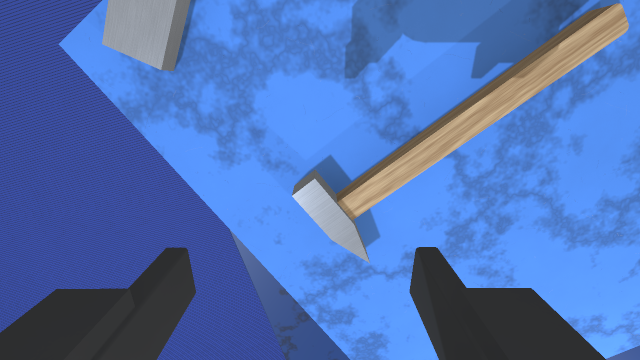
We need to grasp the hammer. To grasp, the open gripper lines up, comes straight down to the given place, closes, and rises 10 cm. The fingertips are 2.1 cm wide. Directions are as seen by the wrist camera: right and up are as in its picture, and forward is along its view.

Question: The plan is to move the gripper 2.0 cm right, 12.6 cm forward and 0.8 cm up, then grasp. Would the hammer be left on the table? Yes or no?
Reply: No
